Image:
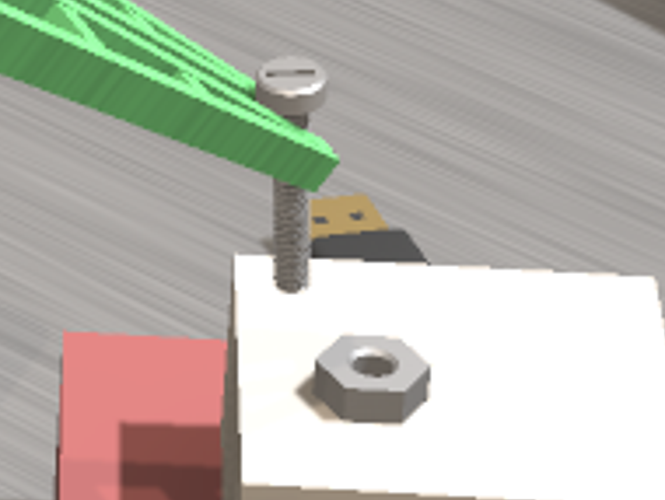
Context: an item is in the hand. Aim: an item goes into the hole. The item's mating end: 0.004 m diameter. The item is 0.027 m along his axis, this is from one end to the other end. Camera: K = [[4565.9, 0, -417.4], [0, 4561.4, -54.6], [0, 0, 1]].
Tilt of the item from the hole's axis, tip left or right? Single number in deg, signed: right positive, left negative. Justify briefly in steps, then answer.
Tip at x=291, y=284
20 mm back along its center line: x=291, y=130
If it were straight, that would be at x=305, y=126
The difference has a component of 13.4 px left
At about 9.42 px/mm, that's 13.4 / 9.42 = 1.4 mm
Its tail end leans asin(1.4 / 20) = 4° that way, so its tip points right
Final answer: 4

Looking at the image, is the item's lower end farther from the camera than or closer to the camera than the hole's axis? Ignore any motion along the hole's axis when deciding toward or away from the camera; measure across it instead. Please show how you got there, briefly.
Tip at x=291, y=284, hole at x=373, y=362
Gap along the axis ≈ 11.2 mm
Pushed straight in, it lands at x=284, y=370
Its miss has a component of 16.7 px closer to the camera
Scale that way ≈ 4.88 px/mm
Offset = 16.7 / 4.88 = 3.4 mm
Final answer: Closer
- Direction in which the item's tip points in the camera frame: [0.08, 0.86, 0.50]
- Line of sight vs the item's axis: 55°
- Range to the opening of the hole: 51.7 cm
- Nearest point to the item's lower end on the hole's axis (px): x=381, y=276
